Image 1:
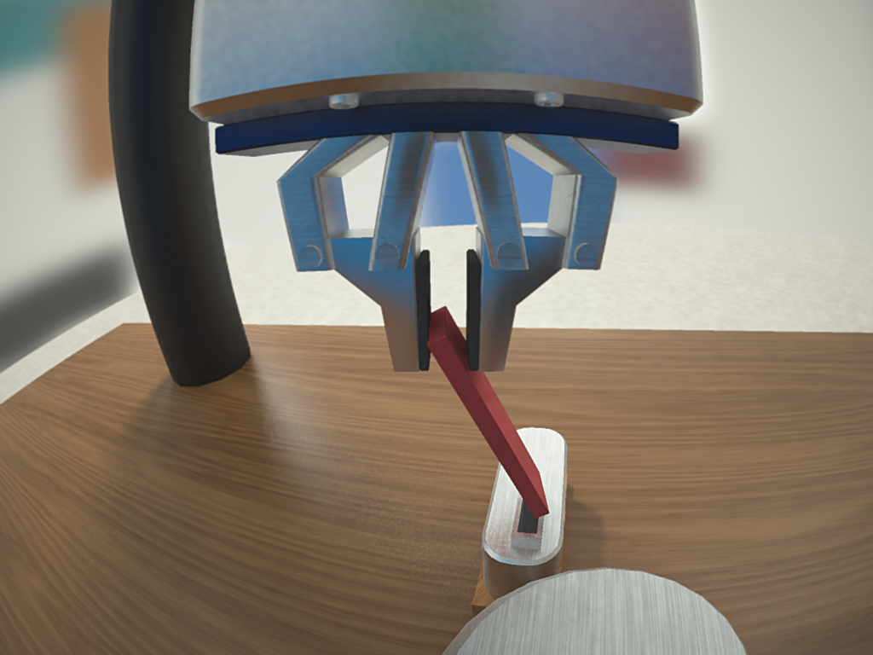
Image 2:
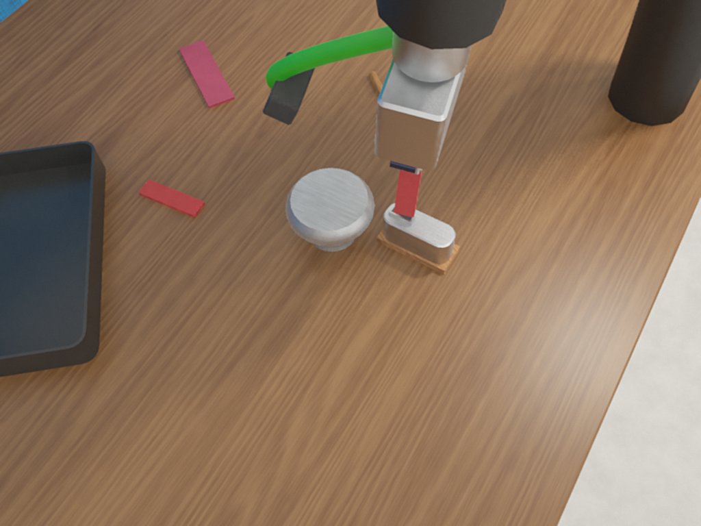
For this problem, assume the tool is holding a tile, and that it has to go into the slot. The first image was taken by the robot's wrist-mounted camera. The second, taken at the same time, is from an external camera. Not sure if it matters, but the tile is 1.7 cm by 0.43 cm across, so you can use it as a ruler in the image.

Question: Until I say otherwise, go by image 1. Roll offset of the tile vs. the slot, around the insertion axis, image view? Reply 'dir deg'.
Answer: ccw 14
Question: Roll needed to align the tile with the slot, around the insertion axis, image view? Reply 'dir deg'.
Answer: cw 14
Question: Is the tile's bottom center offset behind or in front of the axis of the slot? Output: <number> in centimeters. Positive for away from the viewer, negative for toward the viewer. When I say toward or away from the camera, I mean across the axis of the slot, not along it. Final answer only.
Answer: 0.27
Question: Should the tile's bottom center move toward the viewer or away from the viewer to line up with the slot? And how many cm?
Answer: 0.27 cm toward
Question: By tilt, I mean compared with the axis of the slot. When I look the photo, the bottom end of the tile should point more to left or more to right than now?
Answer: left
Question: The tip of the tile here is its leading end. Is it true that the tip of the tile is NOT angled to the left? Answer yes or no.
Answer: yes
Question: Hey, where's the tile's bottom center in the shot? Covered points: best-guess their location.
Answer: [538, 494]
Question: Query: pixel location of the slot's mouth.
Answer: [530, 508]
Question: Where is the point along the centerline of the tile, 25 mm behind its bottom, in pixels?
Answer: [505, 439]
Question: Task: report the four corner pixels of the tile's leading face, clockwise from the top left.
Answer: [527, 477], [539, 472], [549, 513], [535, 519]
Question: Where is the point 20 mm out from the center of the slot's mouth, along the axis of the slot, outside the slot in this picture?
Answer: [532, 461]
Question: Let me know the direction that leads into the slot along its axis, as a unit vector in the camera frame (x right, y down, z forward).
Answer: [0.11, 0.90, 0.41]
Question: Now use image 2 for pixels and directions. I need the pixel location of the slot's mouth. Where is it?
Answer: [402, 213]
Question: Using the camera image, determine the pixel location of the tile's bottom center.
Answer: [404, 213]
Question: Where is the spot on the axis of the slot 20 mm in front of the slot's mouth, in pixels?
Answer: [402, 198]
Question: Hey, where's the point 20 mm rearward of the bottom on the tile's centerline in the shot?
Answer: [407, 193]
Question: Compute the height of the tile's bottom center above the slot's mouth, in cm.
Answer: 0.35
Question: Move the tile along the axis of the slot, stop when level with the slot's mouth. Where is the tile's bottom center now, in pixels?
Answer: [404, 216]
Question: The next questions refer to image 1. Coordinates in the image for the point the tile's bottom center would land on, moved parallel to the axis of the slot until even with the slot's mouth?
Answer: [537, 502]
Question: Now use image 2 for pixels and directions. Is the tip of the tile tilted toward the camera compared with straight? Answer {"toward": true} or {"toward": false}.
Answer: {"toward": true}
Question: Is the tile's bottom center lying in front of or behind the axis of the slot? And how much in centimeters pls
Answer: 0.29 cm in front
